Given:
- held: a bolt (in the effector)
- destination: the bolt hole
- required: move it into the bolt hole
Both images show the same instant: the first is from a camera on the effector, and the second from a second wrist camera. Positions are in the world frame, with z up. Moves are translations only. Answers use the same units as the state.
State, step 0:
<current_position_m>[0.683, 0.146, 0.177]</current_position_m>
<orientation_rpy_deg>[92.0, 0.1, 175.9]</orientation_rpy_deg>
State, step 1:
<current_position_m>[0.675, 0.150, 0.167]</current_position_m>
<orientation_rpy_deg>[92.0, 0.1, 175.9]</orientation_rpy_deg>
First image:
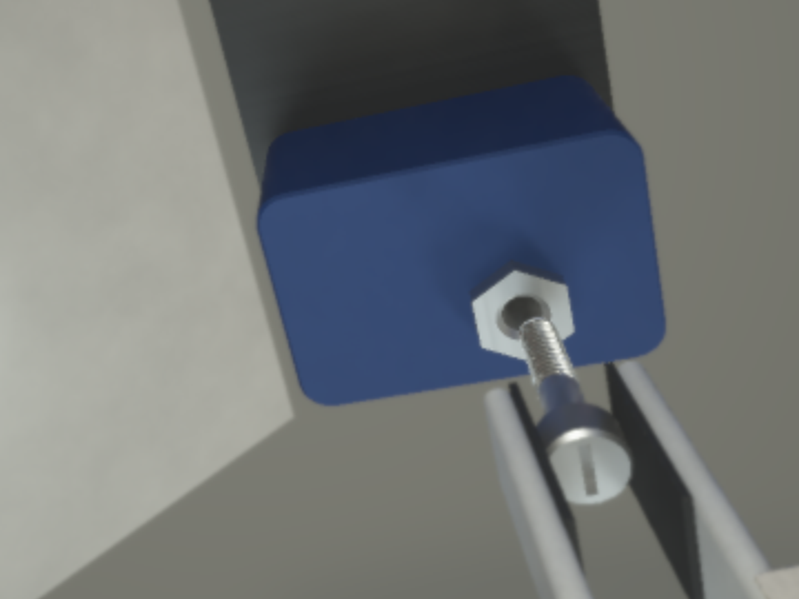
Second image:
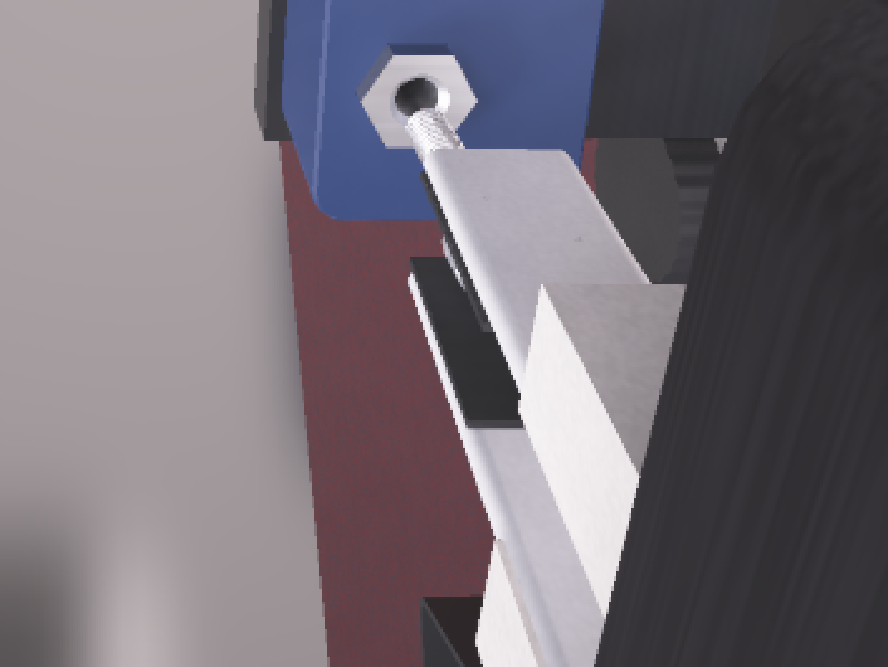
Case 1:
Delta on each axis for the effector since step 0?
[-0.008, 0.004, -0.010]
